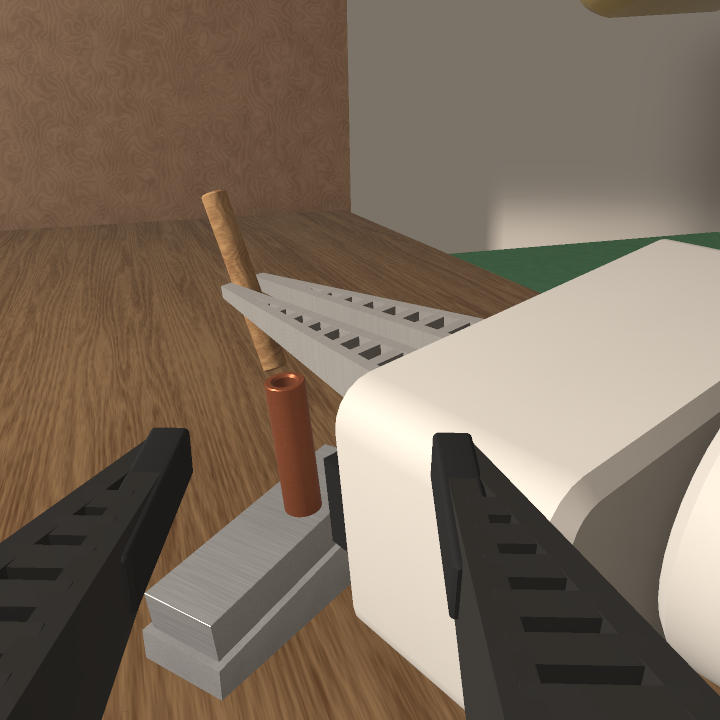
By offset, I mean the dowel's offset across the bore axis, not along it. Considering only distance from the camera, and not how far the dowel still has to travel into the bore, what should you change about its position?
Move it farther from the camera
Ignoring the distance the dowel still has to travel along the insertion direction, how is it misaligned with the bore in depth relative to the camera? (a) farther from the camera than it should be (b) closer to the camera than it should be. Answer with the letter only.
b
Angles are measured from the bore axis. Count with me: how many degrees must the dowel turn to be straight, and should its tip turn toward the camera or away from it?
16 degrees, away from the camera.
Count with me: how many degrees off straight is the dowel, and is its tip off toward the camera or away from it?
16 degrees, toward the camera.
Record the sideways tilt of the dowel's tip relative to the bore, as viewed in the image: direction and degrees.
Right, 11°
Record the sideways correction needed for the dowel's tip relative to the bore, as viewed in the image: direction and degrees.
Left, 11°
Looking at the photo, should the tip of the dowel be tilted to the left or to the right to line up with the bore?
To the left.
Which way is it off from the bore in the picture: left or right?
Left
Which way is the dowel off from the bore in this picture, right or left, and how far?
Left, 2 mm
